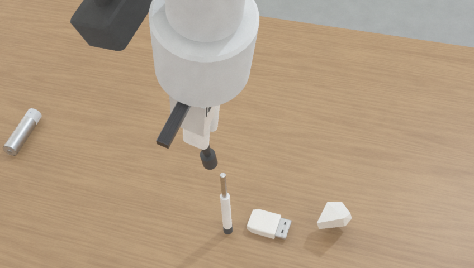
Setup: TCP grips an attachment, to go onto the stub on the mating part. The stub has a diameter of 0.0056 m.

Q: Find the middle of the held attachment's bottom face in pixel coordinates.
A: (210, 163)
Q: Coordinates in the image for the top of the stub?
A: (222, 174)
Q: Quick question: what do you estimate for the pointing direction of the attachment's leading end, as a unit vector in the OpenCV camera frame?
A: [0.10, 0.49, 0.87]
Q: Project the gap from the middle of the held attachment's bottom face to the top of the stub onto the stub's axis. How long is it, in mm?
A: 11.5 mm
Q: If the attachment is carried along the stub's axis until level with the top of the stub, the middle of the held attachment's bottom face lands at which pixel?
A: (211, 170)
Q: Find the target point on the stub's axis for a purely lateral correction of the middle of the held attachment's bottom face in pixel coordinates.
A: (222, 166)
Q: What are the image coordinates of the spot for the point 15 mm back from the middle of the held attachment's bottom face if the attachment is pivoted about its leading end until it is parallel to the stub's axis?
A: (209, 152)
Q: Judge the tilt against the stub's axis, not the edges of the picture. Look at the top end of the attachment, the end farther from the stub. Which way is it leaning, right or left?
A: Left
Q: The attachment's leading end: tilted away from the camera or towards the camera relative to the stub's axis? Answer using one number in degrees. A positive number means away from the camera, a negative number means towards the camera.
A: 12
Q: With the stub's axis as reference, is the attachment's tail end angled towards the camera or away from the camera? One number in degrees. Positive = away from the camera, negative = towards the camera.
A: -12
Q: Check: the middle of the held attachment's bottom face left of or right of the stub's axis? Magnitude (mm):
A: 10.3 mm left
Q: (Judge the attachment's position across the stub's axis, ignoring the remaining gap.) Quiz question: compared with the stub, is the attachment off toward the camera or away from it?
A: Away from it
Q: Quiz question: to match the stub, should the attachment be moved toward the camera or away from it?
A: Toward it
